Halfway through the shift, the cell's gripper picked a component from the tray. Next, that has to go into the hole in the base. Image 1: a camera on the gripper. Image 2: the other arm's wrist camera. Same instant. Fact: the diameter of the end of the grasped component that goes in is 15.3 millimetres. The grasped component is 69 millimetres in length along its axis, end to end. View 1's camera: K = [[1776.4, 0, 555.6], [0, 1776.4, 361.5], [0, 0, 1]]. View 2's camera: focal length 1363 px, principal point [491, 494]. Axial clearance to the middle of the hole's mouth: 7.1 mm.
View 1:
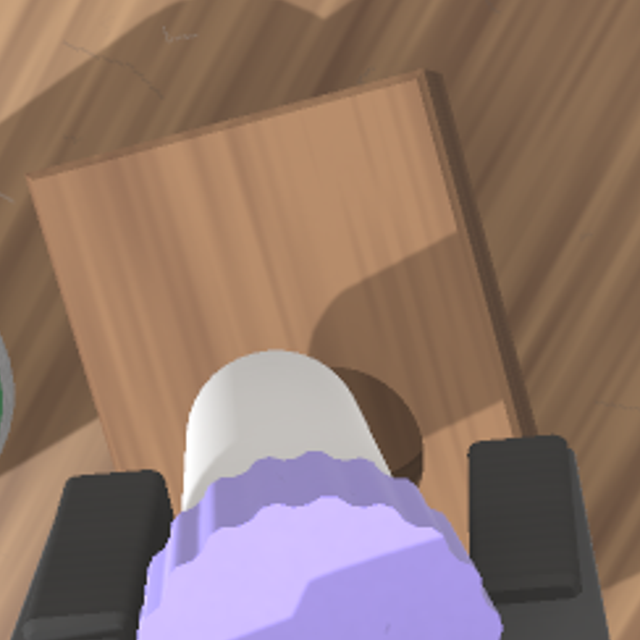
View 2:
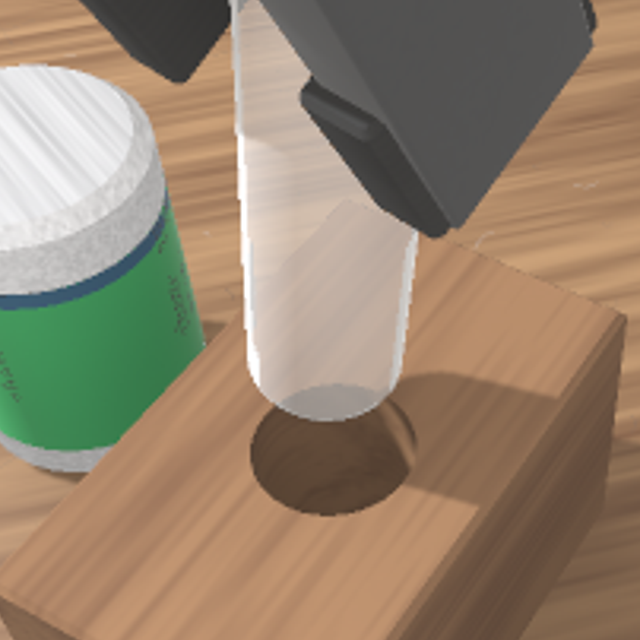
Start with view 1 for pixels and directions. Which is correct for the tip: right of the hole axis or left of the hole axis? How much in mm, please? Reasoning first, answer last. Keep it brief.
Tip at [274, 434], hole at [332, 457]
Gap along the axis ≈ 7.1 mm
Pushed straight in, it lands at [285, 419]
Its miss has a component of 46.5 px left
Scale that way ≈ 10.78 px/mm
Offset = 46.5 / 10.78 = 4.3 mm
So: 4.3 mm left
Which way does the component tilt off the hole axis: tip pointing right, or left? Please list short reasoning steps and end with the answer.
Tip at [274, 434]
50 mm back along its center line: [304, 583]
If it were straight, that would be at [161, 588]
The difference has a component of 141.2 px right
At about 16.36 px/mm, that's 141.2 / 16.36 = 8.6 mm
Its rear end leans asin(8.6 / 50) = 10° that way, so its tip points left
So: Left
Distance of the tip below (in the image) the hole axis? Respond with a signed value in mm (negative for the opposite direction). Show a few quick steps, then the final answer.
Tip at [274, 434], hole at [332, 457]
Gap along the axis ≈ 7.1 mm
Pushed straight in, it lands at [285, 419]
Its miss has a component of 37.5 px up in the image
Scale that way ≈ 10.57 px/mm
Offset = 37.5 / 10.57 = 3.5 mm
So: -3.5
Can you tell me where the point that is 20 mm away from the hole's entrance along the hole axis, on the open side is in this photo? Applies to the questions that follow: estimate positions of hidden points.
[306, 506]
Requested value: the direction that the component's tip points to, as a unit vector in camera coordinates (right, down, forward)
[-0.19, -0.14, 0.97]
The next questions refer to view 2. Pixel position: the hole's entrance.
[333, 447]
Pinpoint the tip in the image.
[325, 361]
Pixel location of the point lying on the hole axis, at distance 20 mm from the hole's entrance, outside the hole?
[313, 313]
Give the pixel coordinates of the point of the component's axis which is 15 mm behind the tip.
[328, 269]
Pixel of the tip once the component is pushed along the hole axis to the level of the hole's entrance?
[331, 405]
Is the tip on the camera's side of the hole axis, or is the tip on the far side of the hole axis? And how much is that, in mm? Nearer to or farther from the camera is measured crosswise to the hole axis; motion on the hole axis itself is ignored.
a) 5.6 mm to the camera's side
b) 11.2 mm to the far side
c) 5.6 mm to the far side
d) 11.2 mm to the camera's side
c
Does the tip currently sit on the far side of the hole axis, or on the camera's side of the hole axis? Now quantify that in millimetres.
5.6 mm to the far side
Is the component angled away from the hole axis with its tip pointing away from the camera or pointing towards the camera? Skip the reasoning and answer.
Away
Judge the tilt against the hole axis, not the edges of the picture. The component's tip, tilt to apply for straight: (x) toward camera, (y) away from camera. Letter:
x
